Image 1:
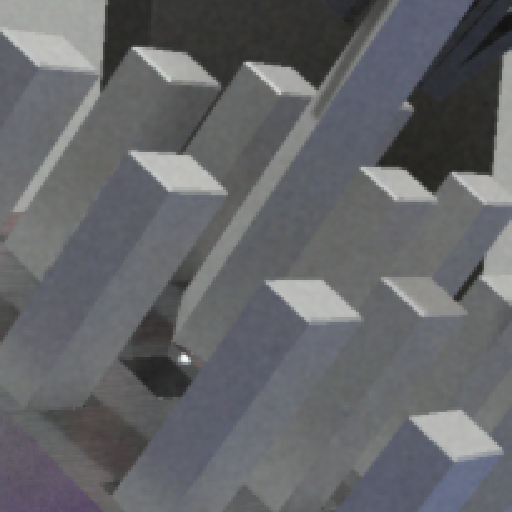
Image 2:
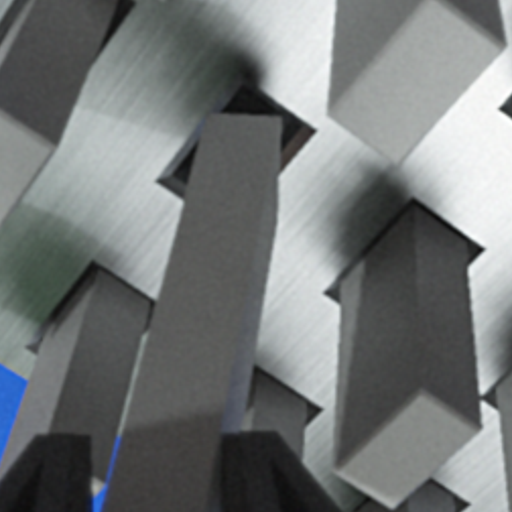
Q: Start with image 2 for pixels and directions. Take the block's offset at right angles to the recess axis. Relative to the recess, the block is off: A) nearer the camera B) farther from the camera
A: A

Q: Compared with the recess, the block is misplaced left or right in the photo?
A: Right

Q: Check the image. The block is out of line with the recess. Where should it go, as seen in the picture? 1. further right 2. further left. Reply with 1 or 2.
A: 2

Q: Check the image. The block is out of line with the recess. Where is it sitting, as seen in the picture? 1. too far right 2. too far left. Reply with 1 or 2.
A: 1

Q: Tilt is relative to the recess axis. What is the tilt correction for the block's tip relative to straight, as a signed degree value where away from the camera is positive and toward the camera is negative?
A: +6.2°

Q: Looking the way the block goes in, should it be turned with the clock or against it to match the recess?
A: With it

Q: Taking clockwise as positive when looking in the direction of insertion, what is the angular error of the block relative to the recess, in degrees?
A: -35.4°

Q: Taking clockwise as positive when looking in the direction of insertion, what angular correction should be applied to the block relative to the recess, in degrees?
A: 35.4°
